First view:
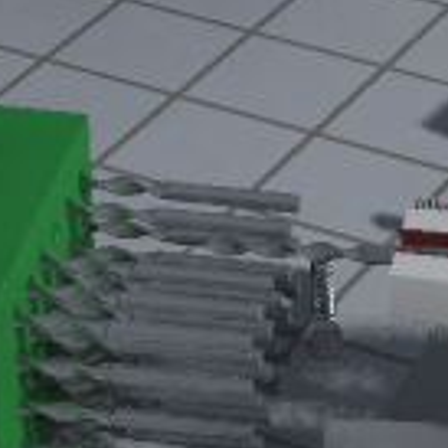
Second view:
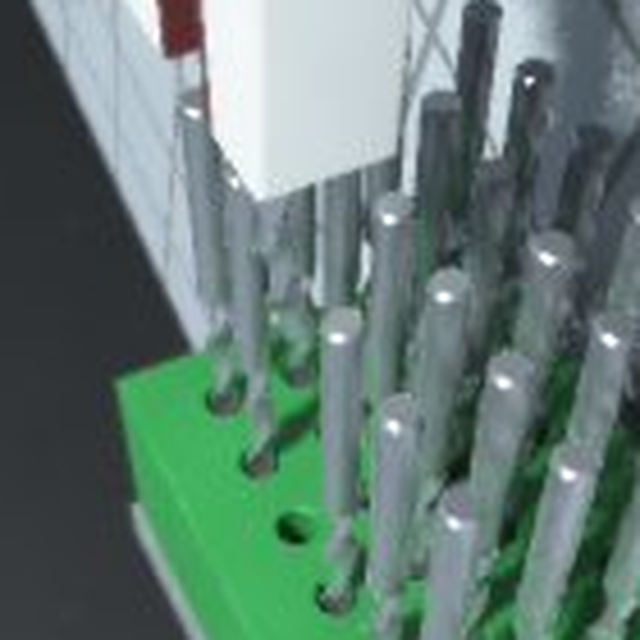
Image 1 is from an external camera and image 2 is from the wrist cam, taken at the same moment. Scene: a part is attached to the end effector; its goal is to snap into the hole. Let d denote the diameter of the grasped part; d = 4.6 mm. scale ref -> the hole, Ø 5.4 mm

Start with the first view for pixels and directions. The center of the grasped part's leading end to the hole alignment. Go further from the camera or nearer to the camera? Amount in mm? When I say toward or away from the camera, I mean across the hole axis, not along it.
4 mm nearer
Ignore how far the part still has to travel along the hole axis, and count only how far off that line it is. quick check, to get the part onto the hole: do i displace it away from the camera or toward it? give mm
toward the camera, 4 mm
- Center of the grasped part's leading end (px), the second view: [289, 324]
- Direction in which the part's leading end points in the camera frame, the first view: [-0.93, -0.09, 0.37]
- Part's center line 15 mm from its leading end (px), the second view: [276, 256]
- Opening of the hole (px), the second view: [297, 525]
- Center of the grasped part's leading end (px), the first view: [209, 245]
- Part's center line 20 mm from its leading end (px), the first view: [289, 249]
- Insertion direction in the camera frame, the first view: [-0.99, -0.12, 0.13]
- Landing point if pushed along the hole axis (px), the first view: [61, 229]
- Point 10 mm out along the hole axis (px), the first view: [98, 238]
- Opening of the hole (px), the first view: [56, 233]
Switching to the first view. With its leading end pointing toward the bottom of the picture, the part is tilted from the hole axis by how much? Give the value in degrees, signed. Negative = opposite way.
3
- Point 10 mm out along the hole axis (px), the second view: [296, 482]
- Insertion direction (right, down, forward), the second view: [0.00, 0.53, 0.85]
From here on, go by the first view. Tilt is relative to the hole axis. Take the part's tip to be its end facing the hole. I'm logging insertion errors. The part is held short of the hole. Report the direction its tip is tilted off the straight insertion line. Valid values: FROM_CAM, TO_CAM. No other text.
FROM_CAM
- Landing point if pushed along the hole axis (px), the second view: [293, 497]
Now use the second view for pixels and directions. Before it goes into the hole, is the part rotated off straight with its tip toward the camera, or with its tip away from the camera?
It's rotated with its tip away from the camera.
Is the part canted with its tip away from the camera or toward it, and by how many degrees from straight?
Tip away from the camera, 14°
